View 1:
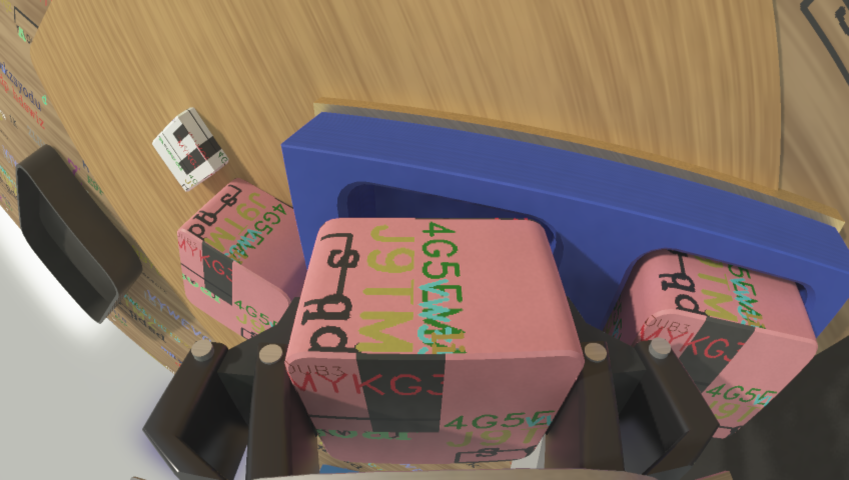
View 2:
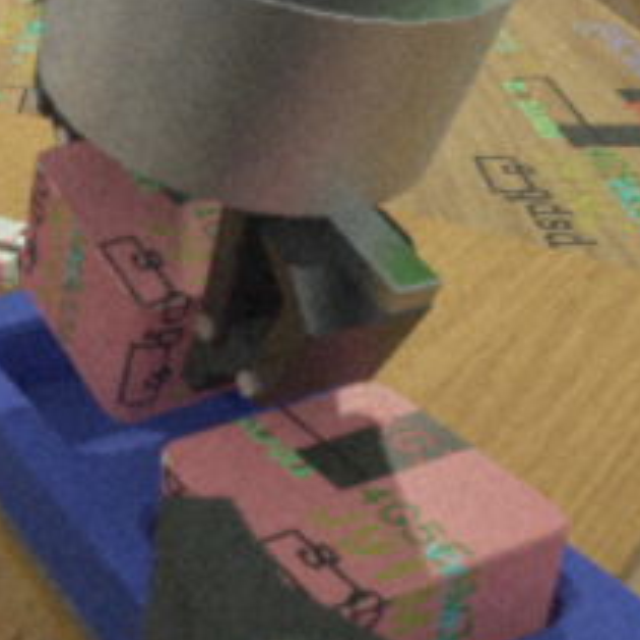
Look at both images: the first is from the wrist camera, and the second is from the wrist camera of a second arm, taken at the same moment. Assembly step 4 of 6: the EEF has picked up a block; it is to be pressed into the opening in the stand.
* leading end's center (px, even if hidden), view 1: [430, 296]
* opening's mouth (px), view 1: [440, 285]
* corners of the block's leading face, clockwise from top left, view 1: [318, 218], [545, 219], [511, 349], [346, 350]
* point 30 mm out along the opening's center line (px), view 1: [403, 372]
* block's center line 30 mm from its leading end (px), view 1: [433, 402]
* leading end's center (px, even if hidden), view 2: [158, 316]
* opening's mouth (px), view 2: [134, 361]
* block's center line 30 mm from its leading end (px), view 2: [184, 218]
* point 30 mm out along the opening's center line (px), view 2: [135, 243]
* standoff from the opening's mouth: 10.1 mm
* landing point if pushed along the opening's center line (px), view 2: [158, 354]
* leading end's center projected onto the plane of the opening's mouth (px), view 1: [442, 269]
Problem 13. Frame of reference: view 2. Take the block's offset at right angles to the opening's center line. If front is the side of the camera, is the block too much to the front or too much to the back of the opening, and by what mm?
Too much to the back, 3.0 mm.
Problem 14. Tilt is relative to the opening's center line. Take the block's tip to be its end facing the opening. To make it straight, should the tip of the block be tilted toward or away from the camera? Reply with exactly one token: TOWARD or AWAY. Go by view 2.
TOWARD
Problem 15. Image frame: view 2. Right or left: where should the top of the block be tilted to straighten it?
left
